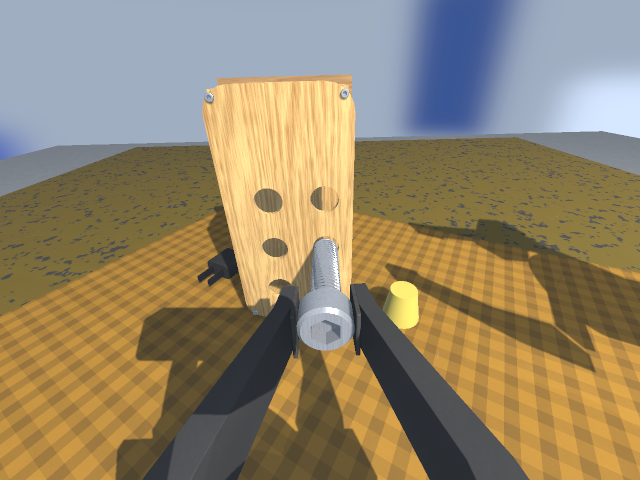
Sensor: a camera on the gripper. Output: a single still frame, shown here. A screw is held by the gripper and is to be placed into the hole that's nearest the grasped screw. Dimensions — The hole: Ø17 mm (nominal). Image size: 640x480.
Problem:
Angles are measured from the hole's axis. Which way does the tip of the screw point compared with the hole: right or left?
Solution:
Right
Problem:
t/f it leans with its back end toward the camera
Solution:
true
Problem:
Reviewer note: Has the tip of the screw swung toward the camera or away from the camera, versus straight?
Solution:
The tip has swung 3.3° away from the camera.
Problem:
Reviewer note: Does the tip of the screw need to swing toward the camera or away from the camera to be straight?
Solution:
The tip needs to swing 3.3° toward the camera.
